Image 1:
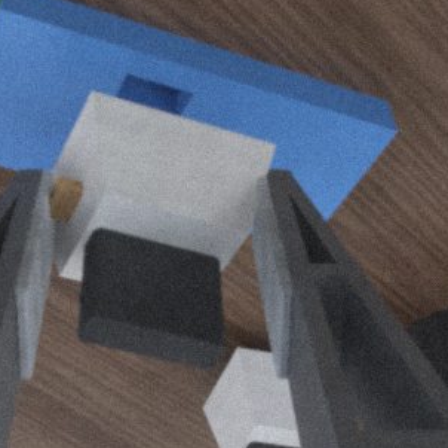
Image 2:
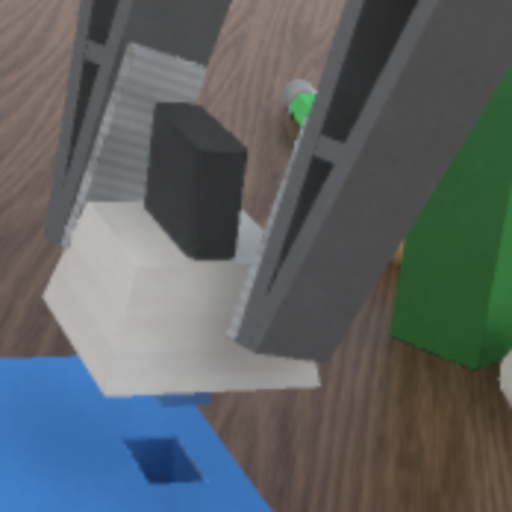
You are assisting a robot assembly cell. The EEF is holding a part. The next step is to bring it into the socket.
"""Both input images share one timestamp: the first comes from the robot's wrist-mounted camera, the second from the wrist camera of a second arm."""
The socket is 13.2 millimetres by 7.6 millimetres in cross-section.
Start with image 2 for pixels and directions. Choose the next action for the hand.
It's lined up and straight, so slide it straight in.

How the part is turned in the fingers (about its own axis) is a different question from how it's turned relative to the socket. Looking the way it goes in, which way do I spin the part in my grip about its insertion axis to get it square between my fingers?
Counterclockwise

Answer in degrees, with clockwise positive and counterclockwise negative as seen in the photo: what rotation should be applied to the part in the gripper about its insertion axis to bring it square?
-22°
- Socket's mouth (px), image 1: (153, 99)
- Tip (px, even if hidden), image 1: (152, 143)
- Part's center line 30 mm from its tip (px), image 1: (152, 300)
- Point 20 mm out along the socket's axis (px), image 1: (153, 185)
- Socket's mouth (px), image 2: (163, 458)
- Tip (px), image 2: (171, 386)
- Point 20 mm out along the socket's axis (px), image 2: (178, 325)
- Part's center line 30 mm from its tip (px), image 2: (194, 174)
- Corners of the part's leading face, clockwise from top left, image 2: (136, 369), (180, 367), (207, 404), (161, 407)
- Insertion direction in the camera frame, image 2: [-0.12, 0.91, 0.41]
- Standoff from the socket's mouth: 11 mm
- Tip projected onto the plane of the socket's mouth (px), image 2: (163, 458)
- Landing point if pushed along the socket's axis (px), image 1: (152, 99)
